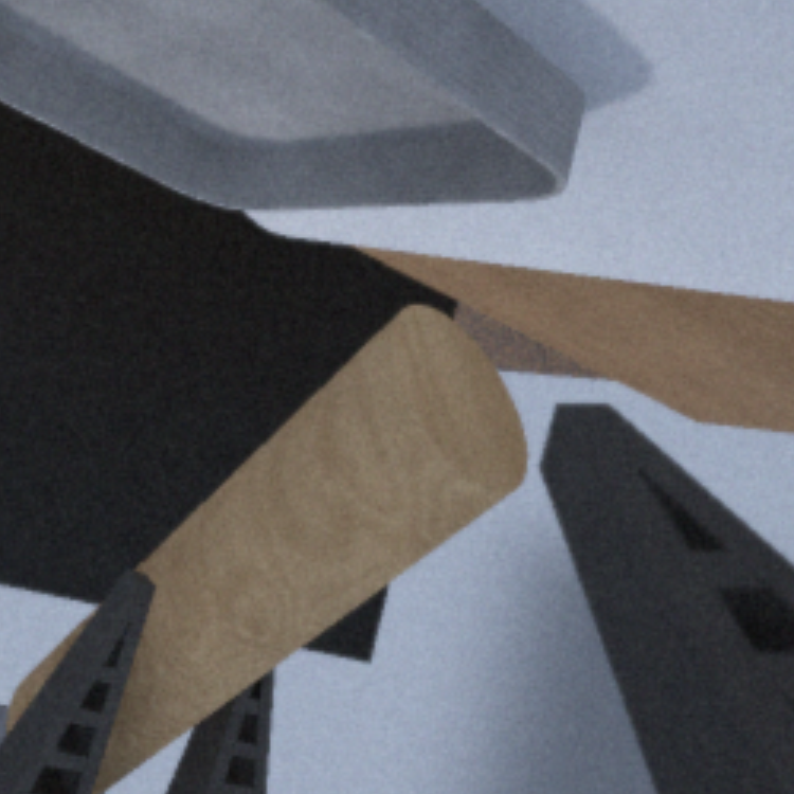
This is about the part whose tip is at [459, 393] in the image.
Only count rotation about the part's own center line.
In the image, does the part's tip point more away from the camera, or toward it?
Toward
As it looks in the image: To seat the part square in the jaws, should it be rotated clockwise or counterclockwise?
Clockwise
